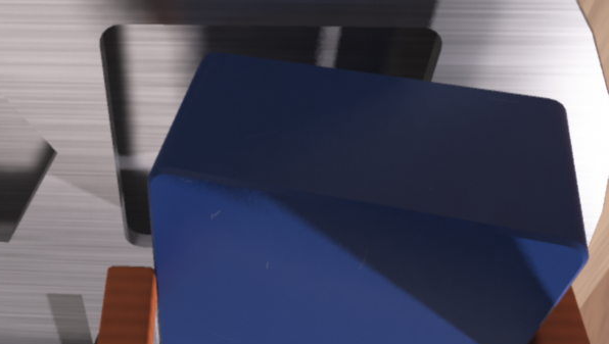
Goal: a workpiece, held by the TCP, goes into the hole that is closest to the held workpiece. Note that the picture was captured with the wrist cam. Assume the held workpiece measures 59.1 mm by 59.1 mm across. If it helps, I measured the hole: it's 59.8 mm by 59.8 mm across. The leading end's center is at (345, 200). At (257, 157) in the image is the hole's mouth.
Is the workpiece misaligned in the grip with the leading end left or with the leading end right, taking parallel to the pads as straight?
Right

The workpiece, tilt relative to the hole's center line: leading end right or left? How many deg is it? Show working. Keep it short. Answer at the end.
Leading end at (345, 200)
30 mm back along its center line: (324, 324)
If it were straight, that would be at (364, 329)
The difference has a component of 39.6 px left
At about 6.19 px/mm, that's 39.6 / 6.19 = 6.4 mm
Its tail end leans asin(6.4 / 30) = 12° that way, so its leading end points right
Answer: Right, 12°

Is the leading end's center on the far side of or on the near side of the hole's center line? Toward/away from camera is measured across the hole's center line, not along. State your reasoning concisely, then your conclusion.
Leading end at (345, 200), hole at (257, 157)
Gap along the axis ≈ 10.5 mm
Pushed straight in, it lands at (340, 164)
Its miss has a component of 15.6 px to the far side
Scale that way ≈ 3.61 px/mm
Offset = 15.6 / 3.61 = 4.3 mm
Answer: Far side

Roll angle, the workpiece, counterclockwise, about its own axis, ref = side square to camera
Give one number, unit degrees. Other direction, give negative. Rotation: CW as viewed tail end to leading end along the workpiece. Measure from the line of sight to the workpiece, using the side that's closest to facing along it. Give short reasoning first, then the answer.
Across its leading end, its midline runs from (203, 174) to (501, 228)
Square to the camera, that would run from (203, 179) to (504, 222)
So it's rolled about 3° clockwise
Answer: -3
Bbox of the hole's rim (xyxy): [96, 24, 448, 254]
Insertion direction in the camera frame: [0.06, -0.76, 0.65]
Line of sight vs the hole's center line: 42°
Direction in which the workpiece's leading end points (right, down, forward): [0.28, -0.73, 0.62]
